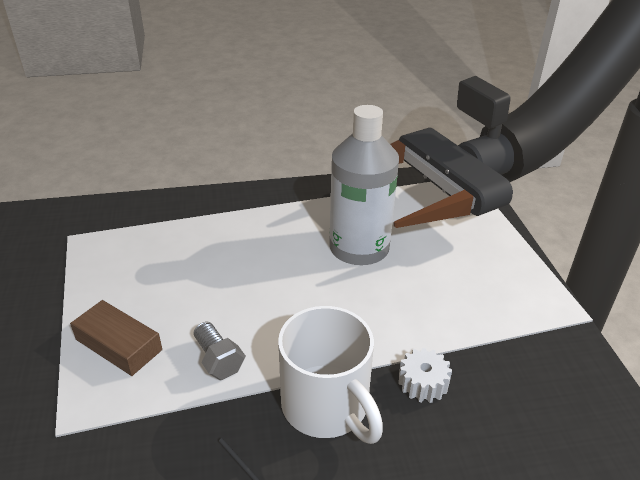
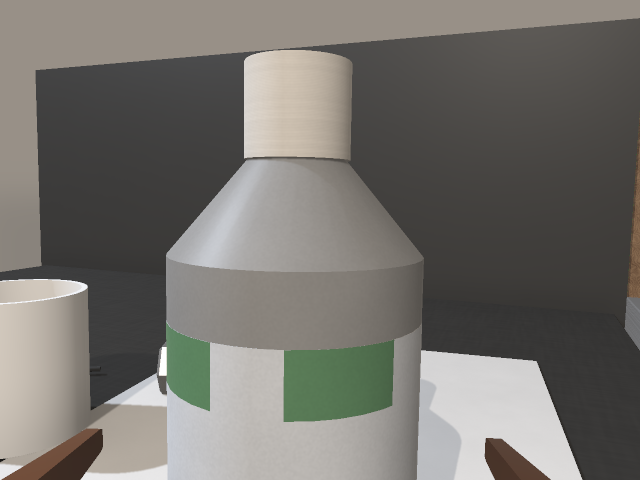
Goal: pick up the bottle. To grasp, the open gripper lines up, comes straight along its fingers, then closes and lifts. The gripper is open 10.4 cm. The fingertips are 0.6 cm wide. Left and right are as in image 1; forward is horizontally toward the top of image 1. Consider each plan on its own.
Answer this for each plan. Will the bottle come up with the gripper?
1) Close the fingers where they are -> Yes.
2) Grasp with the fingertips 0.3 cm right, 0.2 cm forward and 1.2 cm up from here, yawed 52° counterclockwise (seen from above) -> Yes.
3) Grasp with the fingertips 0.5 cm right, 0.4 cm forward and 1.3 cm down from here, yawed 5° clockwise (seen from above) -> Yes.
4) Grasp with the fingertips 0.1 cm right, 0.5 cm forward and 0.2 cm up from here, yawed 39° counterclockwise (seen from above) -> Yes.
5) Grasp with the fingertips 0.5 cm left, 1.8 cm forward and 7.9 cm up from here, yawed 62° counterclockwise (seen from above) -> No.
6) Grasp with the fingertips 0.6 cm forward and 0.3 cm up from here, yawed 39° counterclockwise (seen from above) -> Yes.
